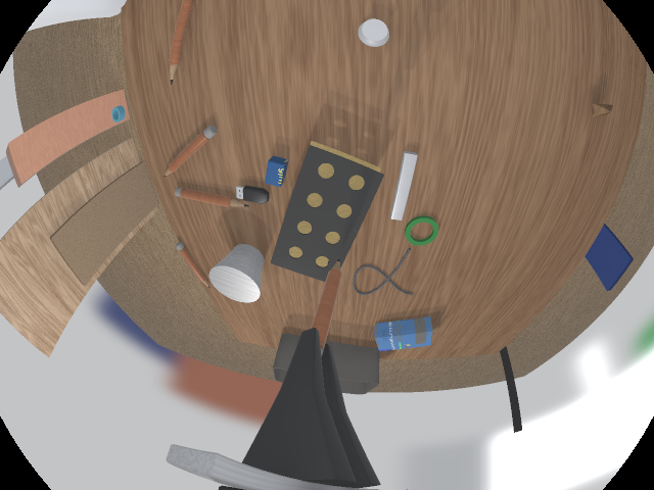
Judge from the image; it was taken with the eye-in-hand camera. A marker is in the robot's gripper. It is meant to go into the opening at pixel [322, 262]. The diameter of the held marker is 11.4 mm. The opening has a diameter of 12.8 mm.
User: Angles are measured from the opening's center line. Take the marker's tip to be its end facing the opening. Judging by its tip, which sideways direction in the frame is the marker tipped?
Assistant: Right
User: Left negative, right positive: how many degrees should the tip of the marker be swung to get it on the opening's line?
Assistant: -10°
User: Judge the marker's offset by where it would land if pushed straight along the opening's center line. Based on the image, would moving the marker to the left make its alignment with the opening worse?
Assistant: No
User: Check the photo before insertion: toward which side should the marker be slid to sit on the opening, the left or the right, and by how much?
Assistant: The left, 15.3 mm
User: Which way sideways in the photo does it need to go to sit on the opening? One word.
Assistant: left
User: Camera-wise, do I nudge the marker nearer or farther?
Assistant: farther
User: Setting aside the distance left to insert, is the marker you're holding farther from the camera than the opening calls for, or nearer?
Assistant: Nearer
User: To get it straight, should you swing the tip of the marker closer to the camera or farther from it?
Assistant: farther
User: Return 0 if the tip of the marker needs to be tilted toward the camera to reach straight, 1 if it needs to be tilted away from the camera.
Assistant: 1
